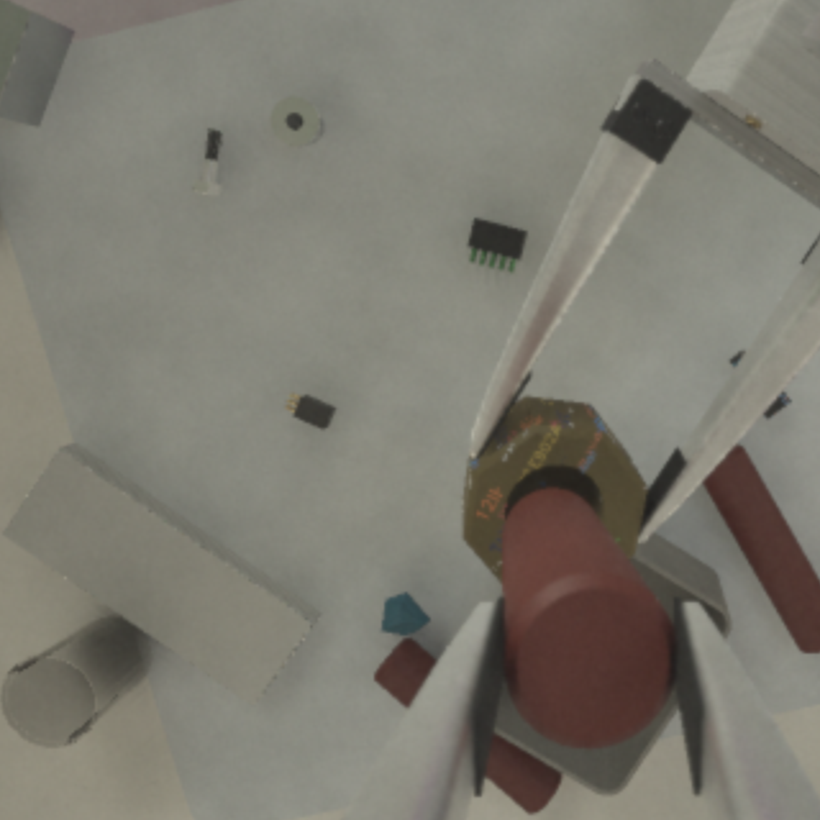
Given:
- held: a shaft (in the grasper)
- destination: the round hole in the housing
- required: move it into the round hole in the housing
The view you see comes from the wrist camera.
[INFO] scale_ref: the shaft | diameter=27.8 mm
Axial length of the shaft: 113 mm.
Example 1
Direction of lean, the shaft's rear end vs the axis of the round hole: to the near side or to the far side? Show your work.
Tip at (551, 536)
50 mm back along its center line: (564, 575)
If it were straight, that would be at (572, 624)
The difference has a component of 46.9 px to the near side
At about 3.96 px/mm, that's 46.9 / 3.96 = 11.8 mm
Its rear end leans asin(11.8 / 50) = 14° that way, so its tip points to the far side
So: Near side

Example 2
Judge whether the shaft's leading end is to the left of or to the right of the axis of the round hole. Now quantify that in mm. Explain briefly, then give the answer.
Tip at (551, 536), round hole at (554, 511)
Gap along the axis ≈ 18.7 mm
Pushed straight in, it lands at (545, 511)
Its miss has a component of 8.9 px left
Scale that way ≈ 3.29 px/mm
Offset = 8.9 / 3.29 = 2.7 mm
So: Left, 2.7 mm
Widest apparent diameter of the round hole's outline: 100 px
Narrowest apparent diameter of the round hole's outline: 92 px
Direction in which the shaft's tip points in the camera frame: [-0.13, 0.01, 0.99]
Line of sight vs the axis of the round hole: 23 degrees
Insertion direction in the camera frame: [-0.17, -0.22, 0.96]
